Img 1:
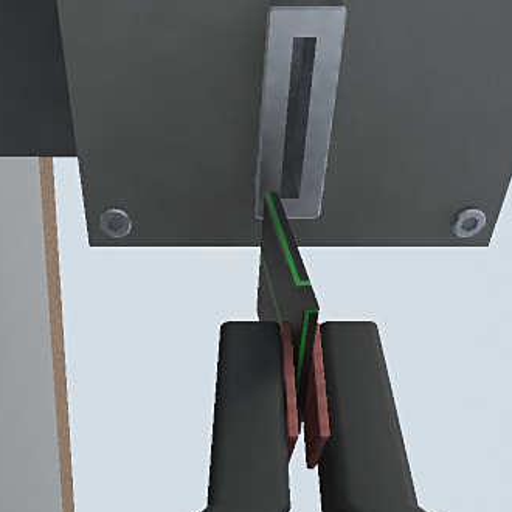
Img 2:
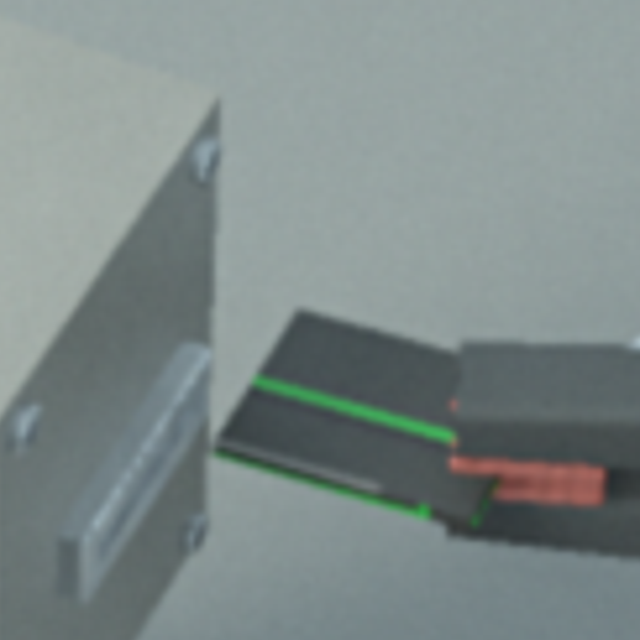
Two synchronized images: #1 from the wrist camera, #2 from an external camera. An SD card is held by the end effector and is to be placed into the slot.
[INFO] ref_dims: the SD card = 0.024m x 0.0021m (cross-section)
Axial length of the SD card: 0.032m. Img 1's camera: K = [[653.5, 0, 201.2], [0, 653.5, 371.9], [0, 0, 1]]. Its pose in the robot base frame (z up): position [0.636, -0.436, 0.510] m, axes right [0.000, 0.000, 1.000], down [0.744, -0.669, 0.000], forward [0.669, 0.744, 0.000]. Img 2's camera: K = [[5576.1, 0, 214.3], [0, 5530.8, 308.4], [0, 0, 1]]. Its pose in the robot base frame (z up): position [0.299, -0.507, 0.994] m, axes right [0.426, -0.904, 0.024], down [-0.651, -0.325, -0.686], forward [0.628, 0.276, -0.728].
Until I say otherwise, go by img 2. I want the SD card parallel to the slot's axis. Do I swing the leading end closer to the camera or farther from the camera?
closer
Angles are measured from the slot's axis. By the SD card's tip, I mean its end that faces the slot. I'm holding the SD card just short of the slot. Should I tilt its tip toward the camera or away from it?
Toward the camera.
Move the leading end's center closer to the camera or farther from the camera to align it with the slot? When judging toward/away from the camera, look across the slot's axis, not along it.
closer
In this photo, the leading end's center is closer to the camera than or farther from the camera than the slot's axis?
farther
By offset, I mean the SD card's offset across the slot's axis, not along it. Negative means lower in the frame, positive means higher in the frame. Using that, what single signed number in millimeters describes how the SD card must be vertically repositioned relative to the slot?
-14 mm
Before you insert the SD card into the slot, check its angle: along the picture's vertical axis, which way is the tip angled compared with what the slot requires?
Down
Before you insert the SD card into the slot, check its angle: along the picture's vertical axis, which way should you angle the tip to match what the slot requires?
Up
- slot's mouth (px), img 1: (296, 124)
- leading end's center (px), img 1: (265, 254)
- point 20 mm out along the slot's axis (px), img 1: (312, 182)
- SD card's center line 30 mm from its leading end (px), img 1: (299, 368)
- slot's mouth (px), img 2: (149, 476)
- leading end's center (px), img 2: (254, 380)
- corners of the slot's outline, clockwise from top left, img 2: (198, 393), (197, 412), (99, 562), (100, 542)
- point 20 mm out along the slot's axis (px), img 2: (311, 536)
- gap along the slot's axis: 3 mm
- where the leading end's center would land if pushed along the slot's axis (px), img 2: (230, 372)
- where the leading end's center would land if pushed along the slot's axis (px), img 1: (264, 245)
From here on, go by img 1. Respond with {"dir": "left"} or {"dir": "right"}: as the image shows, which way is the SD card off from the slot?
{"dir": "left"}
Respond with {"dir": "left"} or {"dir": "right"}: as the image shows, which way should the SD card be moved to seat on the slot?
{"dir": "right"}
